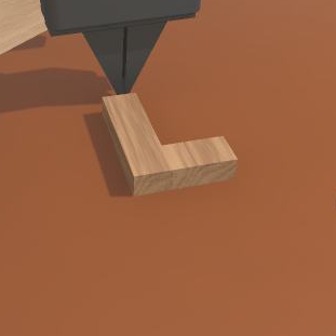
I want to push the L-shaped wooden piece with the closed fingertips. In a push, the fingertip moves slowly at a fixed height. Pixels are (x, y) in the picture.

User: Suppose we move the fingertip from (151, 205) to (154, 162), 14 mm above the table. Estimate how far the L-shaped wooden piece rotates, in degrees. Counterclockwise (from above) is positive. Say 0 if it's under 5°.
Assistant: 0
